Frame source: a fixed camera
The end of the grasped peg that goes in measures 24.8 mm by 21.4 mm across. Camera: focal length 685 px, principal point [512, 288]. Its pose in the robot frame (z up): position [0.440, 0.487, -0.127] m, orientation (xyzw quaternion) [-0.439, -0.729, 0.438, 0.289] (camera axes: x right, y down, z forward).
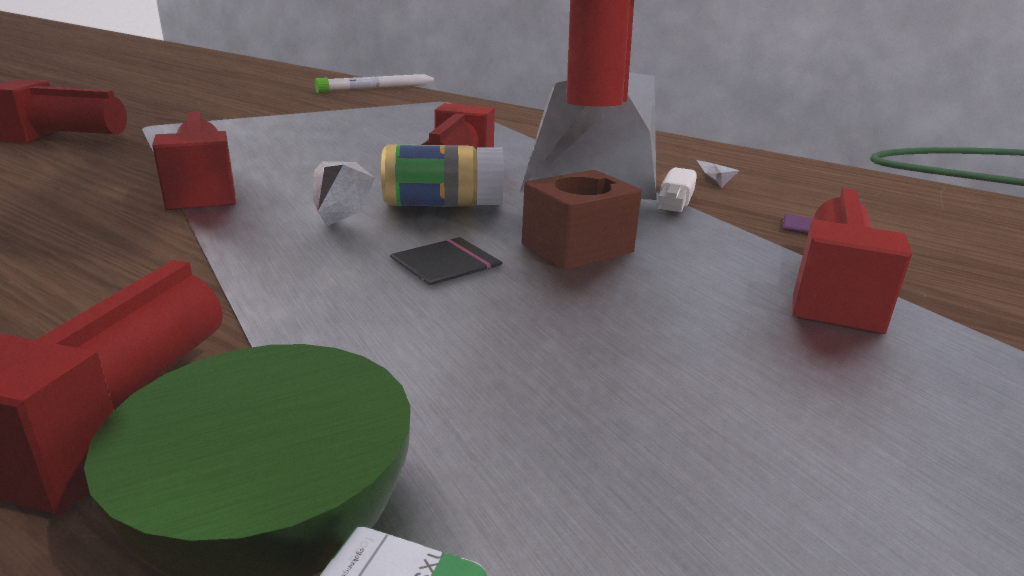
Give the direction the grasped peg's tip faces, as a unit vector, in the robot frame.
[0.06, 0.06, -1.00]
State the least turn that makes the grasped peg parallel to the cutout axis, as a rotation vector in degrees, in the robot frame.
[-4, 4, 0]
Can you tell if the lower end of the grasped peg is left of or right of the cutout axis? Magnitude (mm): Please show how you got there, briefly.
Tip at [594, 102], cutout at [582, 185]
Gap along the axis ≈ 33.4 mm
Pushed straight in, it lands at [586, 187]
Its miss has a component of 4.0 px right
Scale that way ≈ 2.49 px/mm
Offset = 4.0 / 2.49 = 1.6 mm
So: right, 1.6 mm
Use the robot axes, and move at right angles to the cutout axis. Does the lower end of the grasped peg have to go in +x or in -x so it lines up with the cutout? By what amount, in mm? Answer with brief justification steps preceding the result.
Move right ≈ -1.6 mm, along [-0.34, 0.94, 0.00]
Move away from the camera ≈ 1.5 mm, along [-0.94, -0.34, 0.00]
x: -1.6 × -0.34 + 1.5 × -0.94 = -0.9 mm
So: -x, 0.9 mm
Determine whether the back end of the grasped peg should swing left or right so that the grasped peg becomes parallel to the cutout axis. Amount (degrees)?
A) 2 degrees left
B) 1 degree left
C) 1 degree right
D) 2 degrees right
D
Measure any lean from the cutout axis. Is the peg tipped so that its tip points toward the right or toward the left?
Its tip points toward the right.
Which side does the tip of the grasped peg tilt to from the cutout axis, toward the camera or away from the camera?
toward
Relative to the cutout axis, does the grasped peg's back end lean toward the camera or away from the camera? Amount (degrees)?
away, 5 degrees
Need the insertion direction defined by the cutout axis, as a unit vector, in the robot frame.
[0.00, 0.00, -1.00]
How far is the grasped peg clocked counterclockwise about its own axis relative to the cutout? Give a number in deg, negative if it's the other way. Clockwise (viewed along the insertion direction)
0
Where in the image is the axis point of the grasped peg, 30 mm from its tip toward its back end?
[598, 18]
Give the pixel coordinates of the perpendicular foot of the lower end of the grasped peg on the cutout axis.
[590, 101]
